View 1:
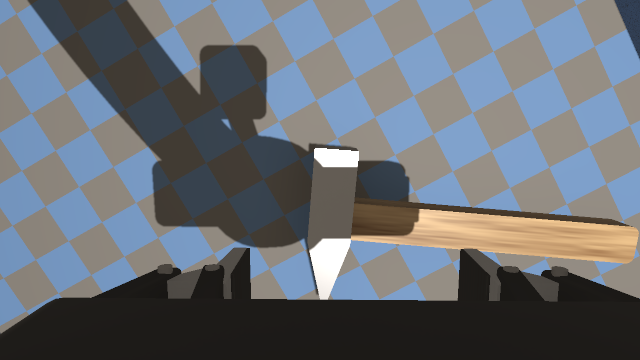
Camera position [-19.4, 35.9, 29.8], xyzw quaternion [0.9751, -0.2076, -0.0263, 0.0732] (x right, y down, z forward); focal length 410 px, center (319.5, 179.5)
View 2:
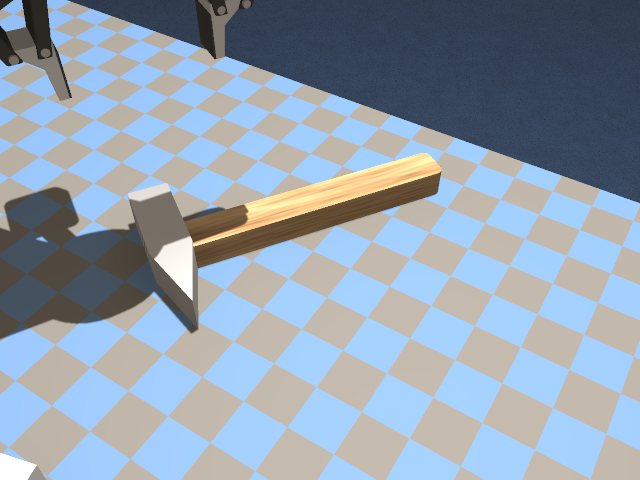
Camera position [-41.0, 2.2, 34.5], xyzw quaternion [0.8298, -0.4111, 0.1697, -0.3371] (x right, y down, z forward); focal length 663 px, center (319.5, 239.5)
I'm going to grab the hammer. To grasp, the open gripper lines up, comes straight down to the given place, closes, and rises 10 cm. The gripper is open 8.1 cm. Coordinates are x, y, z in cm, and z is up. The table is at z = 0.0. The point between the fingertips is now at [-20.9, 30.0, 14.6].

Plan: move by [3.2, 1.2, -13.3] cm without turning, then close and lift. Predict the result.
A finger hits the hammer on the way in.
